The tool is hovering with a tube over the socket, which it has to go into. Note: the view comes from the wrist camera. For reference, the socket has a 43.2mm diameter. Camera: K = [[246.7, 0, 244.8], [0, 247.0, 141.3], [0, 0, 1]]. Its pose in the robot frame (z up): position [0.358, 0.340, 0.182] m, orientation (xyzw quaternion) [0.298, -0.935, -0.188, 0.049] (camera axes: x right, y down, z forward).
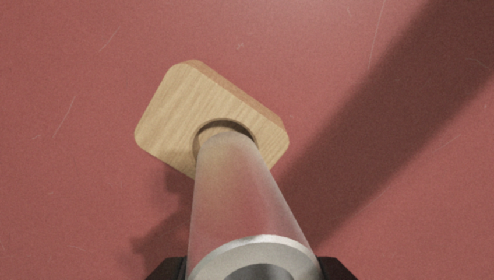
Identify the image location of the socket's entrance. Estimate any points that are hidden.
(223, 151)
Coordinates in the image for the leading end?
(228, 161)
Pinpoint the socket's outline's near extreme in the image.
(229, 121)
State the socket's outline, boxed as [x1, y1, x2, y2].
[191, 120, 255, 179]
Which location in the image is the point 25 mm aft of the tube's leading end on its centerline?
(232, 180)
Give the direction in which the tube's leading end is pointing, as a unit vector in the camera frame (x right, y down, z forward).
[-0.14, -0.33, 0.93]
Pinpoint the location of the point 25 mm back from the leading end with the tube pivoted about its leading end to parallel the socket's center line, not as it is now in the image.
(225, 182)
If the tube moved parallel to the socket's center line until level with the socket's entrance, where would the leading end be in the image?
(230, 153)
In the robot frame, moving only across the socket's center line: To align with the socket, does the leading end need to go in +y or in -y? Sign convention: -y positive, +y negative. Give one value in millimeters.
-1
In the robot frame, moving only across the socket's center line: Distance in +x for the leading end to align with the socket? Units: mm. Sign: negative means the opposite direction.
4
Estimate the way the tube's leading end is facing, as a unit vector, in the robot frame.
[0.10, 0.14, -0.99]
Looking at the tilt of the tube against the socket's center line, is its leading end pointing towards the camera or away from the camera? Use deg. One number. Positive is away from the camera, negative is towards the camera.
5
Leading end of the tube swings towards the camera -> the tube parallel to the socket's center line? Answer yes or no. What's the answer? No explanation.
Yes
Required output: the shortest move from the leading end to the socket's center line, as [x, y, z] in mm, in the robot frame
[4.4, 1.3, 0.0]
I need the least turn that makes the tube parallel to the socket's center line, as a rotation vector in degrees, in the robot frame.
[-8, 6, 0]
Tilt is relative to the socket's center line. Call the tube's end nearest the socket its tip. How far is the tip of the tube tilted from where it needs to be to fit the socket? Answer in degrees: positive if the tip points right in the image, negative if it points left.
-8°
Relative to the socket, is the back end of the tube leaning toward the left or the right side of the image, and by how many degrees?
Toward the right side, 8 degrees
